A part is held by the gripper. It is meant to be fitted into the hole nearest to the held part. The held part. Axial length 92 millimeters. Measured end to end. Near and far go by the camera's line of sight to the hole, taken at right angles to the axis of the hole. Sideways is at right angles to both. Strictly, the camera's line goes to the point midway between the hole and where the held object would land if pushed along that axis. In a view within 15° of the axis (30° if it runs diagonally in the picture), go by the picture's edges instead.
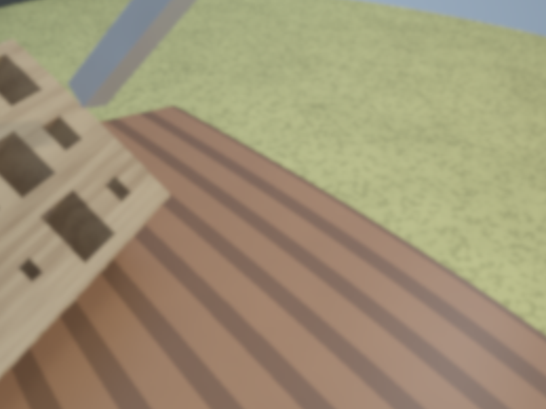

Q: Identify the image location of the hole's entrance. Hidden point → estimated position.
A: (62, 132)

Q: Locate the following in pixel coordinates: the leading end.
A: (87, 94)

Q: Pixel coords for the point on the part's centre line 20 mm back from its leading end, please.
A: (117, 56)

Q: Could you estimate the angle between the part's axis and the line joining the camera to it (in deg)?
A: 54

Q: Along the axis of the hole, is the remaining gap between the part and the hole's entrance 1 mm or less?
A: no

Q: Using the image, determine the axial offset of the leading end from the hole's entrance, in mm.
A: 21.5

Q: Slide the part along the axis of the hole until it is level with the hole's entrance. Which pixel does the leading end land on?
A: (56, 132)

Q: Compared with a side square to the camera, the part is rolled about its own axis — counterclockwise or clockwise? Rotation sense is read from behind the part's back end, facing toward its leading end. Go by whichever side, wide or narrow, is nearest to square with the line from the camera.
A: clockwise

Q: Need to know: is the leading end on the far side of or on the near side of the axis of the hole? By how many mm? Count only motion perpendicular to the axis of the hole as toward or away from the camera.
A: 2.4 mm to the near side

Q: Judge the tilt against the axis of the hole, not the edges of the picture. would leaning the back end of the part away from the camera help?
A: yes

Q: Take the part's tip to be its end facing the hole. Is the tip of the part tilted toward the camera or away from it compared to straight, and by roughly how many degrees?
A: Away from the camera, 3°

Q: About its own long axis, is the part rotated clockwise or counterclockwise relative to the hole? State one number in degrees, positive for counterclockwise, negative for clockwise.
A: -22

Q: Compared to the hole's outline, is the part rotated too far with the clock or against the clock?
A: with
